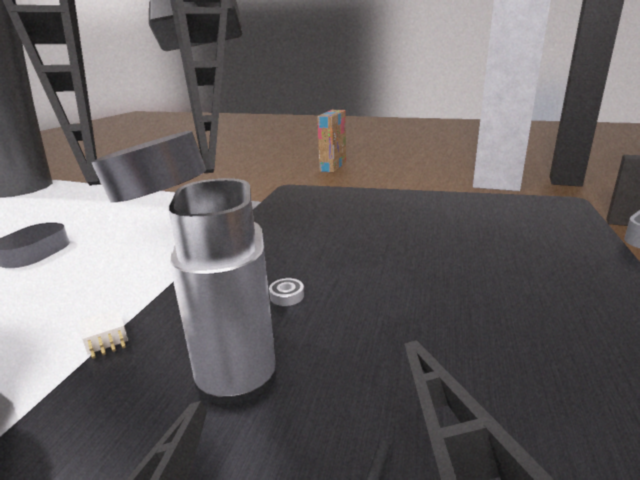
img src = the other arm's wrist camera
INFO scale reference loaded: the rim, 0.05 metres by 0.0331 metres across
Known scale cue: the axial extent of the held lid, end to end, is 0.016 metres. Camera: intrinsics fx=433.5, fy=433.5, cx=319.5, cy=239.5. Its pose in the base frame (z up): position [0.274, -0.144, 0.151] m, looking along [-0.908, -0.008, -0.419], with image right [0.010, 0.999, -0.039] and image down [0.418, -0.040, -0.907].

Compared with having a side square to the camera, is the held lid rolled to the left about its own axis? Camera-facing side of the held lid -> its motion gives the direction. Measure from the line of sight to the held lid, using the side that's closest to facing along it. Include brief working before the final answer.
Across its lower end, its midline runs from (112, 197) to (203, 167)
Square to the camera, that would run from (112, 198) to (203, 167)
So it's rolled about 2° to the left
=> Yes
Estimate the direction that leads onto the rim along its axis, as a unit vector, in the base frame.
[0.00, 0.00, -1.00]
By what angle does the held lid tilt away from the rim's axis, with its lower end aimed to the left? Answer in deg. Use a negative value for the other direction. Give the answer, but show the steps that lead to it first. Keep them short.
Lower end at (159, 182)
10 mm back along its center line: (149, 159)
If it were straight, that would be at (154, 159)
The difference has a component of 5.0 px to the left
At about 2.56 px/mm, that's 5.0 / 2.56 = 2.0 mm
Its rear end leans asin(2.0 / 10) = 12° that way, so its lower end points to the right
=> -12
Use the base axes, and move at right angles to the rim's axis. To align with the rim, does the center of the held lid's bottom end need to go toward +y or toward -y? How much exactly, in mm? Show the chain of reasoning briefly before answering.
Move to the right ≈ 20.2 mm, along [-0.31, 0.95, 0.00]
Move further from the camera ≈ -4.6 mm, along [-0.95, -0.31, 0.00]
y: 20.2 × 0.95 + -4.6 × -0.31 = 20.6 mm
=> +y, 20.6 mm
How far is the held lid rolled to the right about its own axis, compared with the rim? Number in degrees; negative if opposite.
13
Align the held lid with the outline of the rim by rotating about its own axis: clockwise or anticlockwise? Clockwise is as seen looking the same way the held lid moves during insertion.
Clockwise
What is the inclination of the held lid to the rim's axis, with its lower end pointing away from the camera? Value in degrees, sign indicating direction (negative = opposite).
-8
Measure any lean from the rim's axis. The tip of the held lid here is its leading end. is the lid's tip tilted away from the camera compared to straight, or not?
no
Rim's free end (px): (211, 195)
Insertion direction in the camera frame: [0.04, 0.91, 0.42]
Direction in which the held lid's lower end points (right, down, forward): [0.27, 0.90, 0.34]
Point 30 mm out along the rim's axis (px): (200, 124)
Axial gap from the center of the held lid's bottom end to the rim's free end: 7.3 mm
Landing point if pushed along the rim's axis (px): (162, 198)
